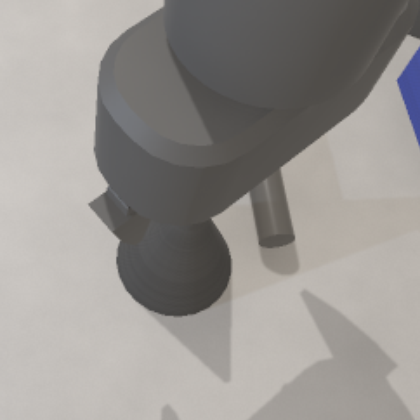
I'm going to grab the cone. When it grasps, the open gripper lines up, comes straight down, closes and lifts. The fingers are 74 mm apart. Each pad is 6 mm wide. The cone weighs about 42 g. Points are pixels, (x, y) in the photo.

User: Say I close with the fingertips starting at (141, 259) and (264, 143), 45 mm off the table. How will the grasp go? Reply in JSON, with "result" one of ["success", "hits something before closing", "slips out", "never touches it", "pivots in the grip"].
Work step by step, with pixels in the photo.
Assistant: Way in: clear.
The fingers overlap it by 17 mm from their tips.
Width at the pads: 16 mm
Once gripped, the pads press on it about 20° from head-on.
Weight: about 42 g
Center of mass: (178, 246), 1 mm horizontally from the middle of where it's gripped
The pads can hold that.
Answer: {"result": "success"}
